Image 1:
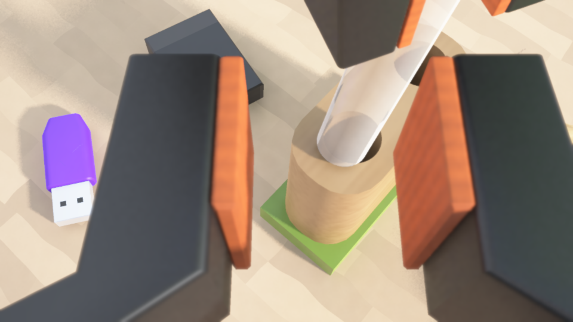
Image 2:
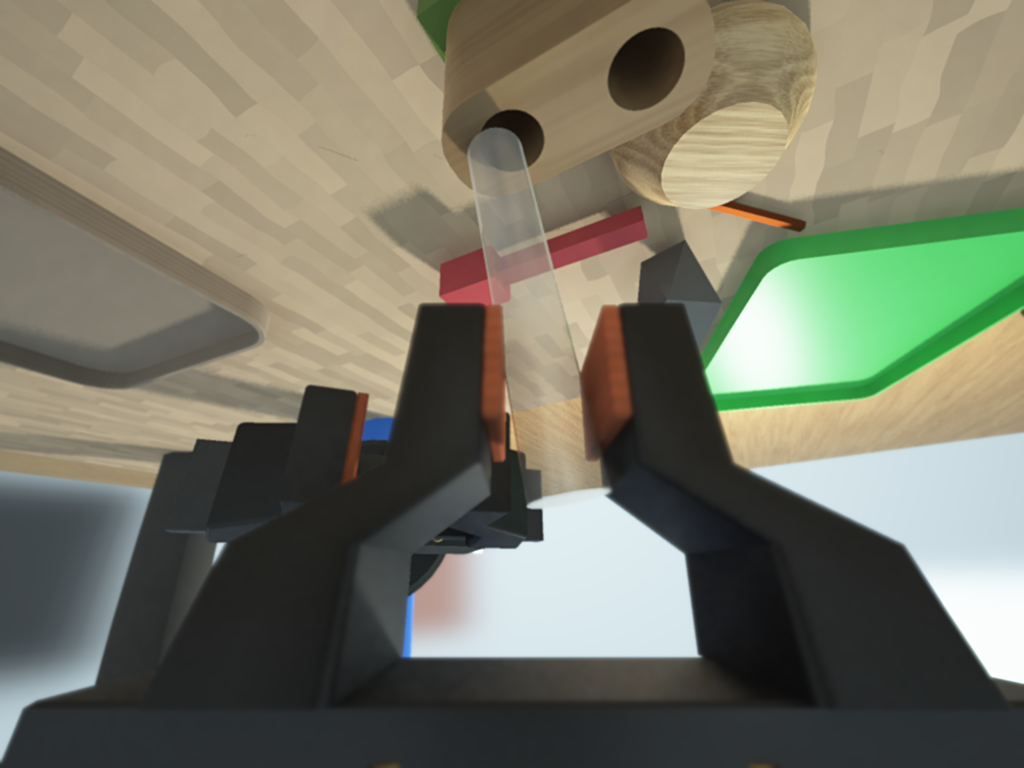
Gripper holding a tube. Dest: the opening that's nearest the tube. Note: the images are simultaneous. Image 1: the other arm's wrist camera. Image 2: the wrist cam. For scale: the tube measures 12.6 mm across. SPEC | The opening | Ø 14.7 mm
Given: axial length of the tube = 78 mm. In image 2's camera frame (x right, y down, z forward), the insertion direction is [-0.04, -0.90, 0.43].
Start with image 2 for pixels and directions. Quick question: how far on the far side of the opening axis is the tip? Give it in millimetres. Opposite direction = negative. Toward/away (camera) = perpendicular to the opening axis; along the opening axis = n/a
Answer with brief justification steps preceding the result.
Image 2: tip at [494, 152], opening at [511, 142]
Image 1: tip at [341, 145], opening at [352, 136]
Let g be the gap along the axis, d the offset away from image 2's camera, and s the offset to the right in image 2
s ≈ -4.0 mm
In image 2 it looks 1.6 mm out along the axis: 0.57 g + 0.82 d + 0.03 s = 1.6
In image 1 it looks -3.0 mm out along the axis: 0.47 g - 0.66 d + 0.58 s = -3.0
Solving: g = 0.8 mm, d = 1.6 mm
Final answer: 1.6
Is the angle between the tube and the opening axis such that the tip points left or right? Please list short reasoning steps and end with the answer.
Tip at [494, 152]
50 mm back along its center line: [534, 338]
If it were straight, that would be at [500, 340]
The difference has a component of 33.6 px right
At about 5.66 px/mm, that's 33.6 / 5.66 = 5.9 mm
Its rear end leans asin(5.9 / 50) = 7° that way, so its tip points left
Final answer: left
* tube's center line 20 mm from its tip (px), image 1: [363, 102]
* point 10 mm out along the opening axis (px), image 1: [359, 117]
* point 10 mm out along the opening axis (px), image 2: [513, 173]
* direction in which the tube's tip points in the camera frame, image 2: [-0.16, -0.89, 0.42]
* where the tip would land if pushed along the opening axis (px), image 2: [494, 149]
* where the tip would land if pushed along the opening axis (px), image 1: [340, 147]
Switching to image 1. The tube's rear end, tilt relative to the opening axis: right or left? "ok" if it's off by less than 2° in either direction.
right
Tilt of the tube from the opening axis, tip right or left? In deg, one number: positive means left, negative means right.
5
